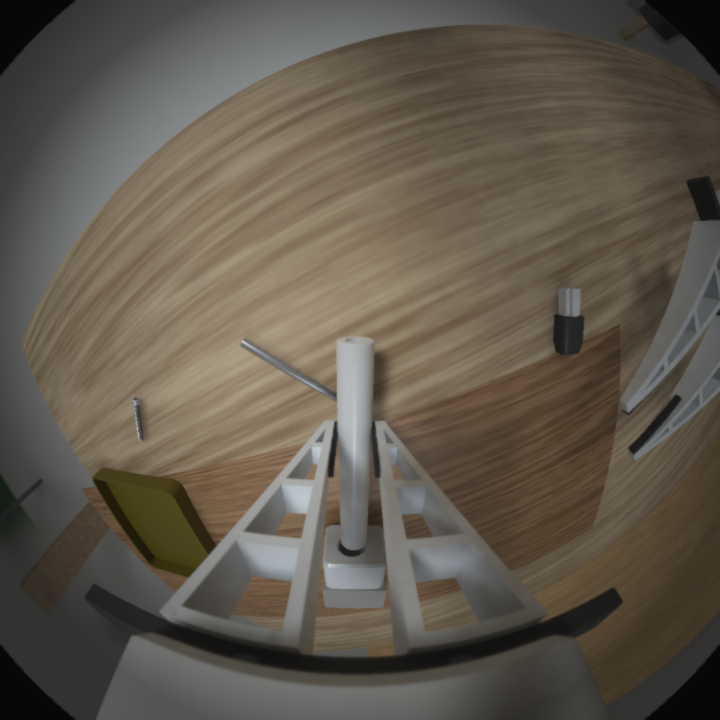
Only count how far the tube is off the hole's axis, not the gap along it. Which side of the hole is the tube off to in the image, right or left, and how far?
Right, 1.4 mm
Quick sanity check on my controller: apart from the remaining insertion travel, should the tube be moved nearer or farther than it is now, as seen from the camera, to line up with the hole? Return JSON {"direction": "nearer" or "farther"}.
{"direction": "nearer"}
